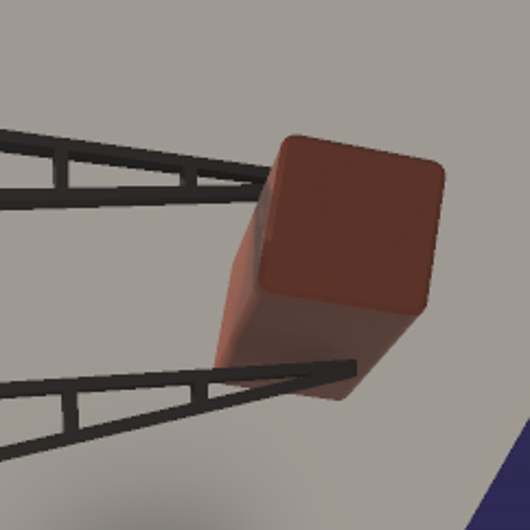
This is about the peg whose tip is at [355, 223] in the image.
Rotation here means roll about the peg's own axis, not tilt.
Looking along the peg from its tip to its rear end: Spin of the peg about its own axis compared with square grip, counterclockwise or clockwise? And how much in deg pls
Clockwise, 13.1°
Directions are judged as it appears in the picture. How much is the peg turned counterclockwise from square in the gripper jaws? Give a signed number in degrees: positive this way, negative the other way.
-13.1
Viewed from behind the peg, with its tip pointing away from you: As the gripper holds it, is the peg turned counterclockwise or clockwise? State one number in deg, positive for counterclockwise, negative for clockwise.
13.1
